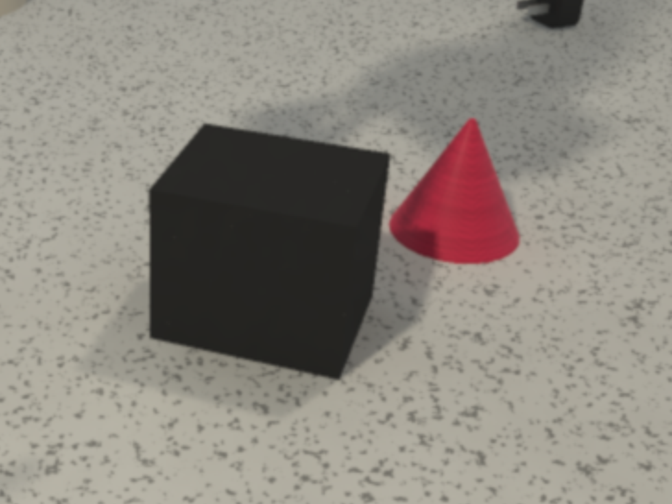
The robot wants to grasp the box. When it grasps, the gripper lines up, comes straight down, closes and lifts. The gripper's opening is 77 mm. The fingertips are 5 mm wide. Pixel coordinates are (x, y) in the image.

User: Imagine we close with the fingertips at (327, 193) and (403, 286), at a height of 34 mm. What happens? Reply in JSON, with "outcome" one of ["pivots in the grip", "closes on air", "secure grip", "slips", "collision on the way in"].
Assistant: {"outcome": "slips"}
